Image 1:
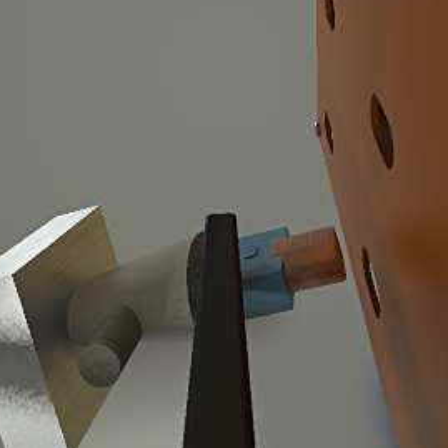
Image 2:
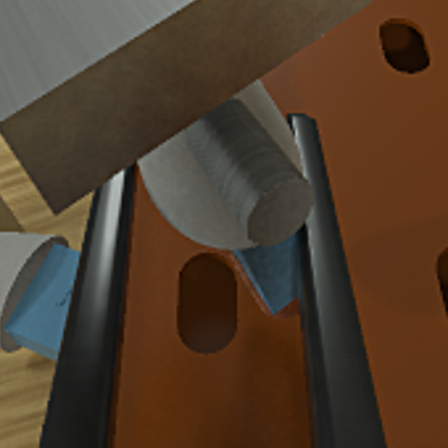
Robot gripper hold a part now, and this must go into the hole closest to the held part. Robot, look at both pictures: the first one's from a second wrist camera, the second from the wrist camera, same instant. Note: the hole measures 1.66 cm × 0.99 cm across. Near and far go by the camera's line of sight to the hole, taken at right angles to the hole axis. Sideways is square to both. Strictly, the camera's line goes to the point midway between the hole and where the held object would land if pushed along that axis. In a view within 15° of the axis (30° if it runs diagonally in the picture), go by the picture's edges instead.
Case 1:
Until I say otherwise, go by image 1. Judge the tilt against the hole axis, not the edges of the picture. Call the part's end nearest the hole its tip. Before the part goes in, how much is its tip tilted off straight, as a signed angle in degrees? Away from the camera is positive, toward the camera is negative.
-12°
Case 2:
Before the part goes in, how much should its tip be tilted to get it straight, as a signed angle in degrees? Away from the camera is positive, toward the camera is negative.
+12°
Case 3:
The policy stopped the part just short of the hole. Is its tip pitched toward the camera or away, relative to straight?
Its tip is pitched toward the camera.
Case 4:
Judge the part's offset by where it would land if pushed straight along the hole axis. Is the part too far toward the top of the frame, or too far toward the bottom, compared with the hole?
Too far toward the top
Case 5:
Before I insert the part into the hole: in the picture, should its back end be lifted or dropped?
Lifted
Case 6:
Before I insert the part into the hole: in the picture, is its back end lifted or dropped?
Dropped
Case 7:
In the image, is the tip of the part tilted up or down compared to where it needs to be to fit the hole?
up
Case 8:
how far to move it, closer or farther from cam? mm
farther, 9 mm
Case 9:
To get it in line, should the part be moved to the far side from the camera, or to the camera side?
To the far side from the camera, 9 mm.
